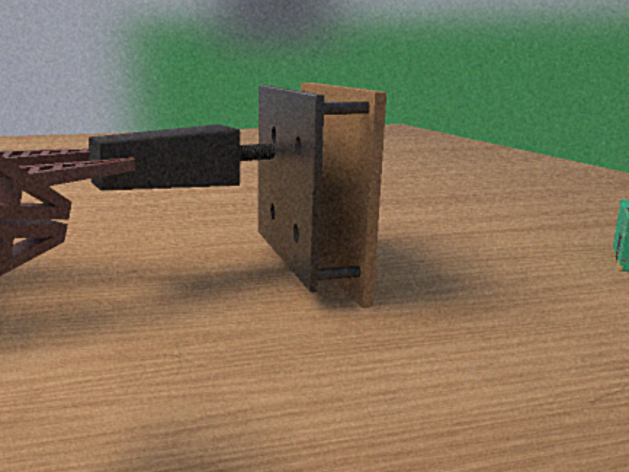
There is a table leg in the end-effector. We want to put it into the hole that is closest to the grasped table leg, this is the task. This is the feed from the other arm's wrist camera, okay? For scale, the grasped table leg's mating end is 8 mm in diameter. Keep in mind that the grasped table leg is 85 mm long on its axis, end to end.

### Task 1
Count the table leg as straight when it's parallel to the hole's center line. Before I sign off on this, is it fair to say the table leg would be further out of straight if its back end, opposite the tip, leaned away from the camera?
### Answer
No
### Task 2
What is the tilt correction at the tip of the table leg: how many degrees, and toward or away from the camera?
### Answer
14.4° toward the camera
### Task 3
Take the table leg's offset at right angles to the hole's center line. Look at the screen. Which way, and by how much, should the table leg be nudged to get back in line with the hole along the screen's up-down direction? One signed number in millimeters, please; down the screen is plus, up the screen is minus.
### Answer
-7.7 mm
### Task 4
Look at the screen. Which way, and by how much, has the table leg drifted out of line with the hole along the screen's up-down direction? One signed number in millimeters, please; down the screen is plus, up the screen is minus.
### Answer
+7.7 mm
